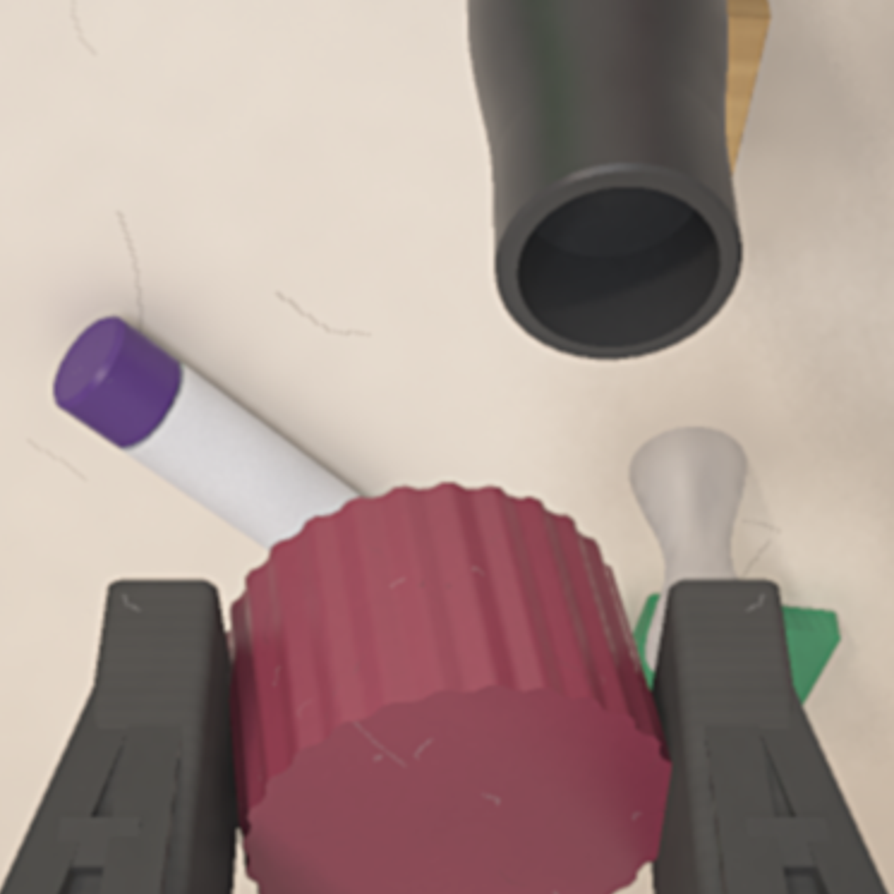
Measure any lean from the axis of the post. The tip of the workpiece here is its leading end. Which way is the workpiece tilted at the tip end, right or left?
Left

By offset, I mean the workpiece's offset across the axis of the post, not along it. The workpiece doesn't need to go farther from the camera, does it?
Yes, it does.

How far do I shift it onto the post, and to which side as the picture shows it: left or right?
16.7 mm to the right

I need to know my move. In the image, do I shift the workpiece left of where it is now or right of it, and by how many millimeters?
Right of it, 16.7 mm

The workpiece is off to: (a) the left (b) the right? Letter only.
a

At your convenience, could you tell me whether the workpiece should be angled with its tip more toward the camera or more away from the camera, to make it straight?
Toward
